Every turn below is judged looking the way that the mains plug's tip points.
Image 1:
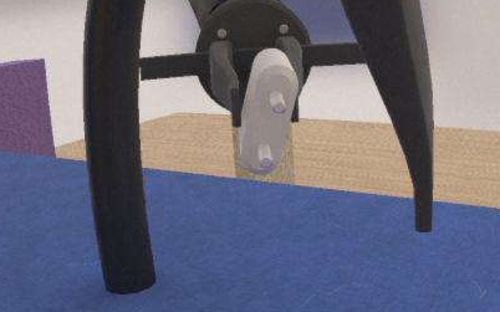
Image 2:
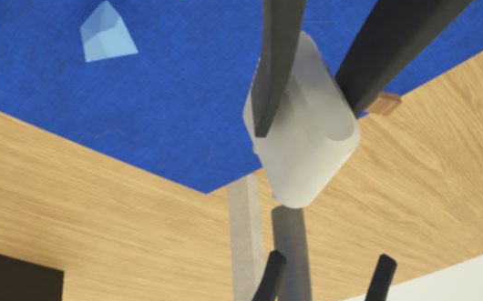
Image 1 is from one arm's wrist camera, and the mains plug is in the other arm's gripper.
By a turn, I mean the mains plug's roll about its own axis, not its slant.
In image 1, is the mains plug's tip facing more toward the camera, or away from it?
toward

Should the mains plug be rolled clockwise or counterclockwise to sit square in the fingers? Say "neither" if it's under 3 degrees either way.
clockwise
